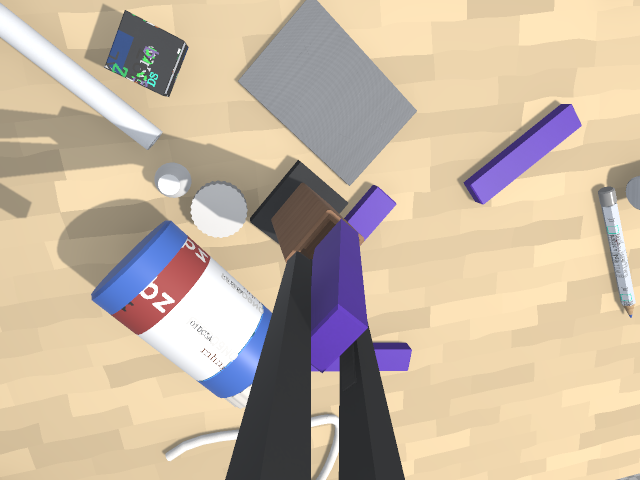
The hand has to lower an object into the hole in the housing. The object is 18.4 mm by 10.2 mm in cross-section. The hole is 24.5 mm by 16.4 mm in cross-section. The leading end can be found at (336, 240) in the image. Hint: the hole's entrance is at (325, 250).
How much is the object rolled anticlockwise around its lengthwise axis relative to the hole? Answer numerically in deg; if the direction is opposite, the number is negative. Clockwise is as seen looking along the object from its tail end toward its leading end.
+1.4

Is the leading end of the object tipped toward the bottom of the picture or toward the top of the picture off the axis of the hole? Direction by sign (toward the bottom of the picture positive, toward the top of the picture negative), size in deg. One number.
-0.5

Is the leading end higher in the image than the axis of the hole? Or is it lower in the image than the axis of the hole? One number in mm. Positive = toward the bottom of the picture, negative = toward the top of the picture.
-5.9

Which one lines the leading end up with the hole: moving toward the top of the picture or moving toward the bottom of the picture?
down

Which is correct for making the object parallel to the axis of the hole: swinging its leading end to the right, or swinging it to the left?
left

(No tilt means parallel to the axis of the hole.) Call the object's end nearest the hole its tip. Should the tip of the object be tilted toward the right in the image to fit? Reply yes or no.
no

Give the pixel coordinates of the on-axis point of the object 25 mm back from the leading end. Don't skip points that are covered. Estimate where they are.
(335, 258)

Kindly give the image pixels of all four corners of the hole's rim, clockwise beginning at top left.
(329, 219), (354, 240), (321, 279), (295, 259)

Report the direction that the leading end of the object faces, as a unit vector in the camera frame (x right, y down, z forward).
[0.06, -0.30, 0.95]

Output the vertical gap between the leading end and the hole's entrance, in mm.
3.9

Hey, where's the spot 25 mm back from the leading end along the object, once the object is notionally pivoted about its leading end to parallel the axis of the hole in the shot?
(350, 257)

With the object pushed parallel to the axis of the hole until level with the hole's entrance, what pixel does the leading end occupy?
(334, 237)
